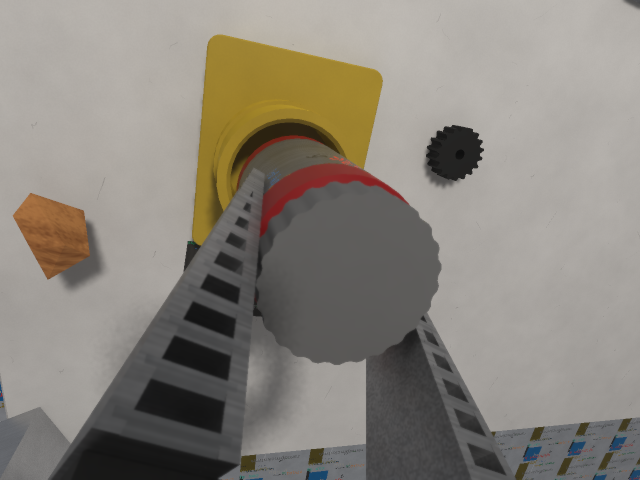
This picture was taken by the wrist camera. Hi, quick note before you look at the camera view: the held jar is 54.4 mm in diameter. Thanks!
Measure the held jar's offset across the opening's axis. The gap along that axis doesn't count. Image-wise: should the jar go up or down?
Up

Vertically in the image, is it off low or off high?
Low
